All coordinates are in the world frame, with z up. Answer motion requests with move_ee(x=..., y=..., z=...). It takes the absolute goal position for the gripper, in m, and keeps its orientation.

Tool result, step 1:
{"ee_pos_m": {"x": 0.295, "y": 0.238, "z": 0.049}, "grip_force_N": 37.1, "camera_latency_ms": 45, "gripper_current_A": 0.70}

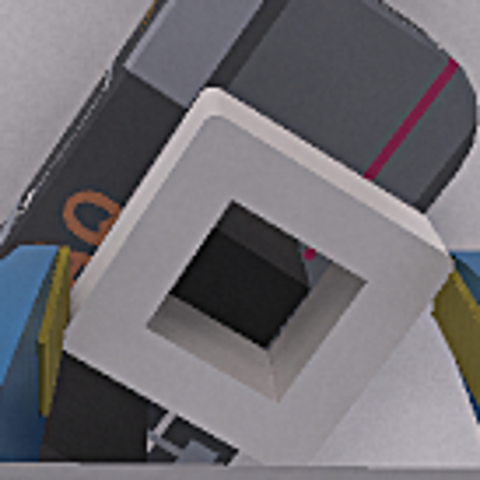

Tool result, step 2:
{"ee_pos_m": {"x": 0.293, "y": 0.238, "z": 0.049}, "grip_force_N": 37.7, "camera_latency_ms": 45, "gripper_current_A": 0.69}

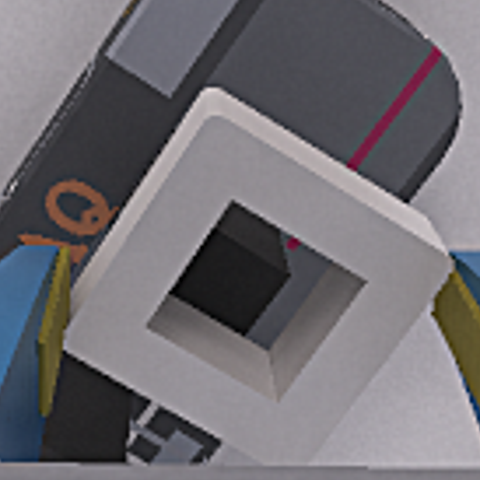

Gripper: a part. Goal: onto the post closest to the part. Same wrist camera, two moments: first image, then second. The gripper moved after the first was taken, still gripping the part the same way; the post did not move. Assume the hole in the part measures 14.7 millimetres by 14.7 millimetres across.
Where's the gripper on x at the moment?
0.293
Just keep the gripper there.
move_ee(x=0.293, y=0.238, z=0.049)
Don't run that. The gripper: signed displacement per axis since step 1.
{"x": -0.002, "y": 0.000, "z": 0.000}
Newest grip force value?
37.7 N
